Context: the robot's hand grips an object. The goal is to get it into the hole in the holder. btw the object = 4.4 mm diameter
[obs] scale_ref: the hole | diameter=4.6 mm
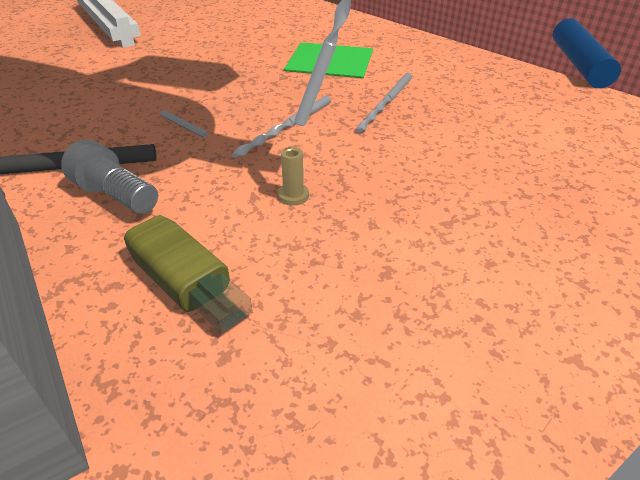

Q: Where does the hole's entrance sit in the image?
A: [291, 152]

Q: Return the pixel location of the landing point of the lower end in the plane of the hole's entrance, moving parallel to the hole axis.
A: [300, 150]

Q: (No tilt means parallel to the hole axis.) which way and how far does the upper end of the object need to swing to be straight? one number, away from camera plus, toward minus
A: -2°

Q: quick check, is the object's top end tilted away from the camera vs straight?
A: yes

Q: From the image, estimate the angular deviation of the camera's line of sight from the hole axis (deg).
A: 58

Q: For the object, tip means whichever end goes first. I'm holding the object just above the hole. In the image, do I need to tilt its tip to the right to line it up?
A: Yes

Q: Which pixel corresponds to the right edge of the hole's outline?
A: [298, 152]

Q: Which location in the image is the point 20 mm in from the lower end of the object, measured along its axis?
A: [319, 71]

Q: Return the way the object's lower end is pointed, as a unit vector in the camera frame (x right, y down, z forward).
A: [-0.35, 0.73, 0.59]
